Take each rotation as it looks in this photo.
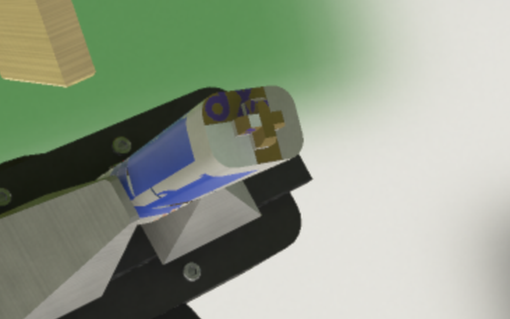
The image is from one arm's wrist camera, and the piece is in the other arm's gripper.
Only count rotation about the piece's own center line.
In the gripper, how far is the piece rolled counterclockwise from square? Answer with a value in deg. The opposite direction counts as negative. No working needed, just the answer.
-13
